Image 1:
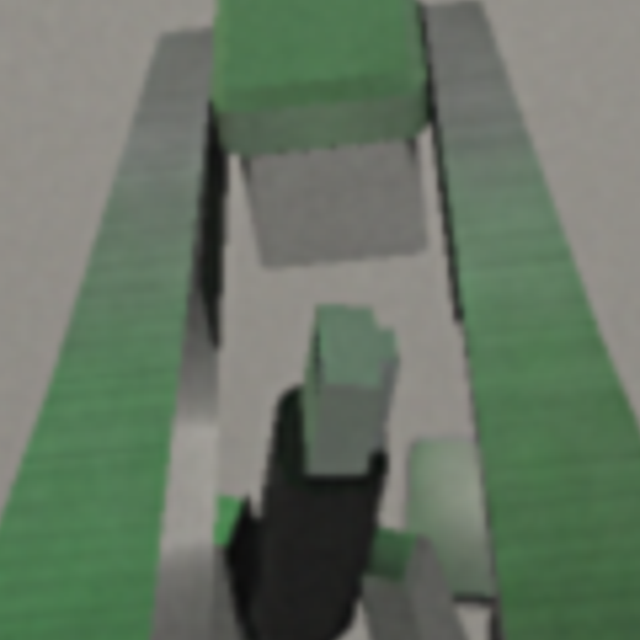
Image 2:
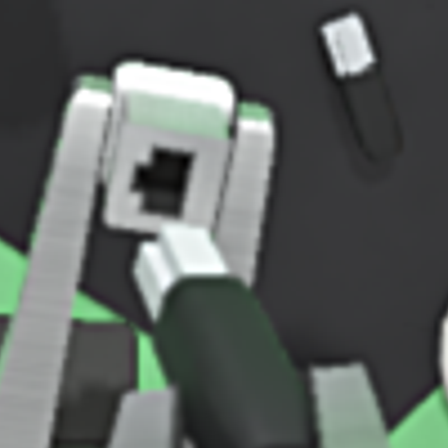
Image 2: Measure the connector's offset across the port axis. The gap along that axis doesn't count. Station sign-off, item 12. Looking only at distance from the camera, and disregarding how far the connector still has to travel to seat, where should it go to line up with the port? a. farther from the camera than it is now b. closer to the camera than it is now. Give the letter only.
b

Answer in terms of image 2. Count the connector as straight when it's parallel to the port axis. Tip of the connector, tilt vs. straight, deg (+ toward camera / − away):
6°

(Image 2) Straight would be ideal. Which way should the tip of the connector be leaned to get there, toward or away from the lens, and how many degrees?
Away from the lens, 6°

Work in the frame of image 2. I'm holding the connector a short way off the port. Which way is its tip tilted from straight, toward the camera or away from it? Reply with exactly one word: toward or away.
toward

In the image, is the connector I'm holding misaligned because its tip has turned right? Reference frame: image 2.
No

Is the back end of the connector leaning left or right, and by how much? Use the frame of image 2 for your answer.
Right, 13°
